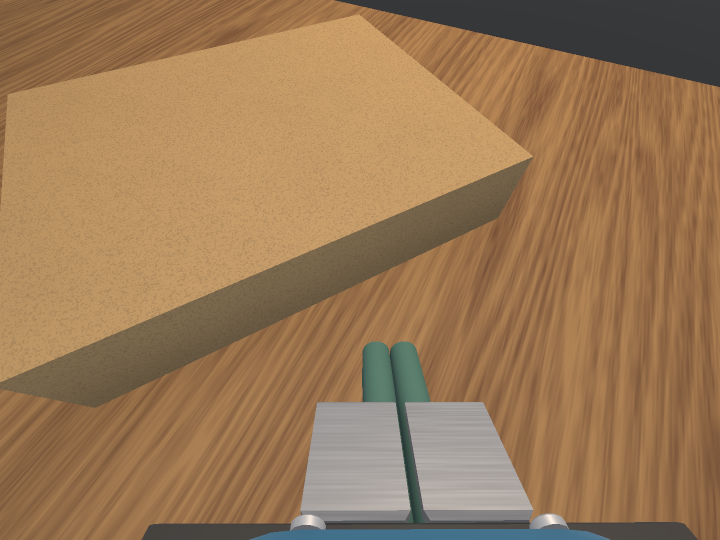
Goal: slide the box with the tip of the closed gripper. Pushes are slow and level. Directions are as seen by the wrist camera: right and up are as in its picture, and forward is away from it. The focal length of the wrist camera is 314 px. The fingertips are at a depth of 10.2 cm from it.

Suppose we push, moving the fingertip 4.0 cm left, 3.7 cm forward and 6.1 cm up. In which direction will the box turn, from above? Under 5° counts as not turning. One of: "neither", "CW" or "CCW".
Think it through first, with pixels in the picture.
The push goes from [388, 365] to [290, 201].
In the picture, it goes mostly up.
The center of mass is at [262, 158]. Projected to the push's height, it's at [253, 131].
The push's line passes through the center of mass.
Pushing up, through the center of mass, slides it with almost no turn.
Answer: neither

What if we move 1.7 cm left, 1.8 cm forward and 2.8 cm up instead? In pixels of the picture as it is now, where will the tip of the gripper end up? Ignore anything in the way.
[338, 276]

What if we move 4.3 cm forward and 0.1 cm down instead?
[380, 339]
